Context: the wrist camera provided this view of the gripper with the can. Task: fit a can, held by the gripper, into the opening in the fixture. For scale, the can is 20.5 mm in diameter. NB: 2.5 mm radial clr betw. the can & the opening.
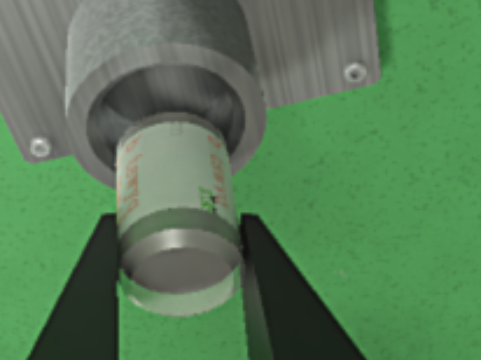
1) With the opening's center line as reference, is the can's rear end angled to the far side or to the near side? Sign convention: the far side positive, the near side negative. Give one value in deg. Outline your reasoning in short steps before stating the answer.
If it were straight, the can would be seen about 42° from end-on
It's seen about 40° from end-on
Its rear end leans 42 - 40 = 2° to the near side, so its leading end points to the far side
So: -2

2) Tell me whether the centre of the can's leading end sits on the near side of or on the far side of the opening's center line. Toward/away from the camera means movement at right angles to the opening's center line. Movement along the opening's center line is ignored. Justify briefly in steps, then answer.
Leading end at [171, 149], opening at [165, 127]
Gap along the axis ≈ 1.7 mm
Pushed straight in, it lands at [170, 143]
Its miss has a component of 16.5 px to the far side
Scale that way ≈ 4.05 px/mm
Offset = 16.5 / 4.05 = 4.1 mm
So: far side

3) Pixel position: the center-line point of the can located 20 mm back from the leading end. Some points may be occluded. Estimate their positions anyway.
[177, 224]

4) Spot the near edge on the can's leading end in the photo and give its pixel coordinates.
[167, 114]

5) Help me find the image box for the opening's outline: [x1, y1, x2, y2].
[97, 71, 234, 176]
